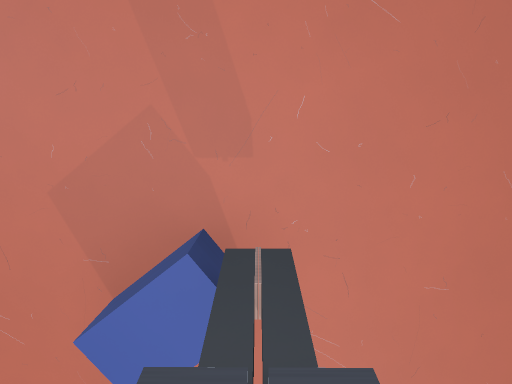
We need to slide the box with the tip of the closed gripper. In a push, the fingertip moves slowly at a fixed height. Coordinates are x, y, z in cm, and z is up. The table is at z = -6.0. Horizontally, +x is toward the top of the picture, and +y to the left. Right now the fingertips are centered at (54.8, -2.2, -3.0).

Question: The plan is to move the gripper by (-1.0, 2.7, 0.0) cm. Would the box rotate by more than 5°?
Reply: Yes
